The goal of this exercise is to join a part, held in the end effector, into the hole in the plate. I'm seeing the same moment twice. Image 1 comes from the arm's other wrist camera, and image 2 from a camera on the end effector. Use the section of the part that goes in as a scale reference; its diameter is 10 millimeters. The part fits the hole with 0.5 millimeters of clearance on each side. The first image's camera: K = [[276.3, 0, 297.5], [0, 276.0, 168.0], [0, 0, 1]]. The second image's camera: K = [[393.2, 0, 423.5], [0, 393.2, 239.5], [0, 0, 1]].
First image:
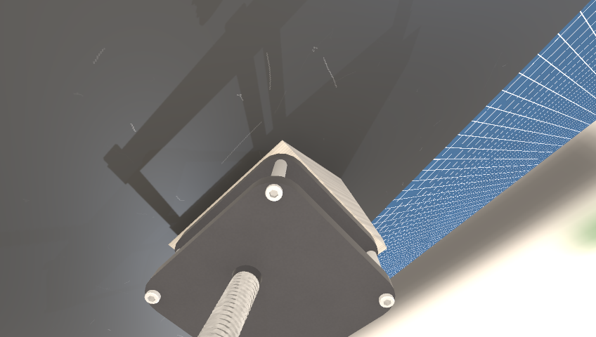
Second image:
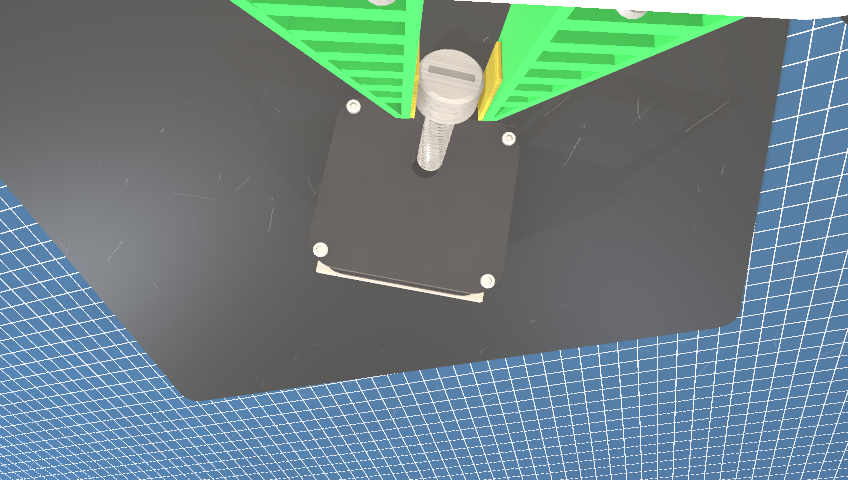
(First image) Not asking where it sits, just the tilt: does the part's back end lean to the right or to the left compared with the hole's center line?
left
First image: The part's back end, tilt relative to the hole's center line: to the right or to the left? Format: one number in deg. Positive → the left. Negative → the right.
8
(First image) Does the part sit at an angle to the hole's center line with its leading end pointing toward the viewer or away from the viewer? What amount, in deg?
5 deg away
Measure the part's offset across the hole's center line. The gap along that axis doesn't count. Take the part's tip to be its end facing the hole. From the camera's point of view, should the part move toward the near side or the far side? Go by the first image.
Toward the far side.
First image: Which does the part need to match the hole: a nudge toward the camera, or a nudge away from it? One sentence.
It needs a nudge away from the camera.
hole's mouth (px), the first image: x=246, y=277
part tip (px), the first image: x=245, y=283
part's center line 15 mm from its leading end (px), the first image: x=229, y=315
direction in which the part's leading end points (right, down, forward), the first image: [0.13, -0.22, 0.97]
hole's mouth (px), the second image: x=425, y=164
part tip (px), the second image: x=429, y=160
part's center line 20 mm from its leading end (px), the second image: x=437, y=129
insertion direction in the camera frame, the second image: [-0.08, 0.17, 0.98]
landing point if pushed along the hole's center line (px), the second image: x=428, y=163
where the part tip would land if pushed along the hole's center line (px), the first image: x=248, y=274
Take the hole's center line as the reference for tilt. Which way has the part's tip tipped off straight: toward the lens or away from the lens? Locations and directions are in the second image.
Toward the lens, by 10°.
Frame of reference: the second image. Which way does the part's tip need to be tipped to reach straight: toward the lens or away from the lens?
Away from the lens, by 10°.
